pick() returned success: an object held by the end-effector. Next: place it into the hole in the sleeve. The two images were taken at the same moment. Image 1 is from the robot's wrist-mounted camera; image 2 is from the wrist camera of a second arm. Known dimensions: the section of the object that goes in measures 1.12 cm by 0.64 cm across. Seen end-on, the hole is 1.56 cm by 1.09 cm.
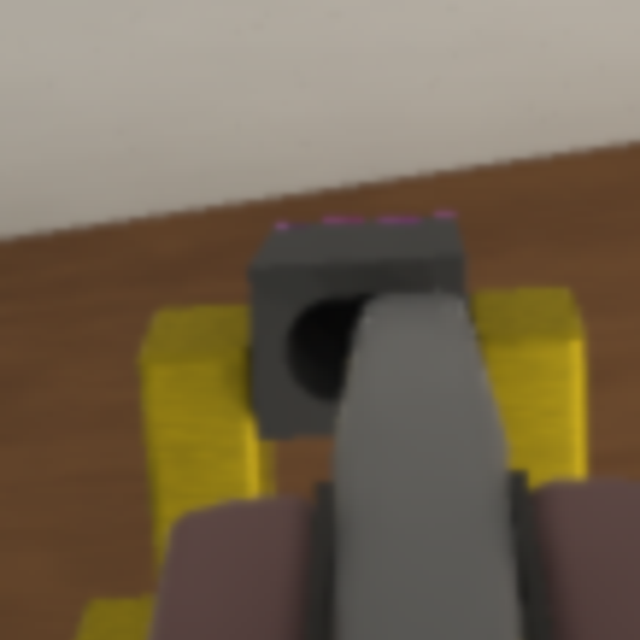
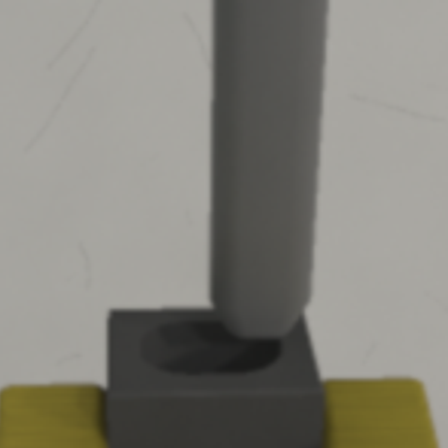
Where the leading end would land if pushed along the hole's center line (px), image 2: [258, 332]
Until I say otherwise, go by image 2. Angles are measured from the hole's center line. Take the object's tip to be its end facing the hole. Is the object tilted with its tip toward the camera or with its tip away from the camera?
It's tilted 2° with its tip toward the camera.
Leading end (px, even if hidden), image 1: [413, 320]
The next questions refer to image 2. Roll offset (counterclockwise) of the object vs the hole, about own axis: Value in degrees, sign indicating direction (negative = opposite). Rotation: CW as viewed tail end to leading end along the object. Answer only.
0
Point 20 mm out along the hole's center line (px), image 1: [355, 391]
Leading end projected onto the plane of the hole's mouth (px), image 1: [413, 319]
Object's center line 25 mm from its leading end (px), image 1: [415, 360]
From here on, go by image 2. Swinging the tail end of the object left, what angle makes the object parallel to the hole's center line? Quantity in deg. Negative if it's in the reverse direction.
0
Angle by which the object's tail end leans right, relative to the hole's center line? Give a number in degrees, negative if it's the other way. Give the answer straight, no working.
0
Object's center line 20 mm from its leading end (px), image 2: [264, 160]
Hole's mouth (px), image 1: [361, 348]
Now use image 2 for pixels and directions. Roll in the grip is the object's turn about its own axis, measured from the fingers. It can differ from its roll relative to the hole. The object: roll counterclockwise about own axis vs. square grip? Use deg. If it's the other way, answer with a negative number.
0
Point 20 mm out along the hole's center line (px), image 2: [213, 180]
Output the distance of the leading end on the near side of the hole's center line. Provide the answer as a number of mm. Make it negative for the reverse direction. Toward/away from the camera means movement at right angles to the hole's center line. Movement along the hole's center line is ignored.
-3.2
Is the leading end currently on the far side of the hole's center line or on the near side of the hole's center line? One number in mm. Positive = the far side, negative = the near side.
3.2
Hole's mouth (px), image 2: [210, 346]
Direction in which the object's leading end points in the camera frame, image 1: [-0.03, 0.07, 1.00]
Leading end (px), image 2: [258, 328]
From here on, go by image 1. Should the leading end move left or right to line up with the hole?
Left
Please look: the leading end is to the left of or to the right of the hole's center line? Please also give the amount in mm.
5.4 mm right
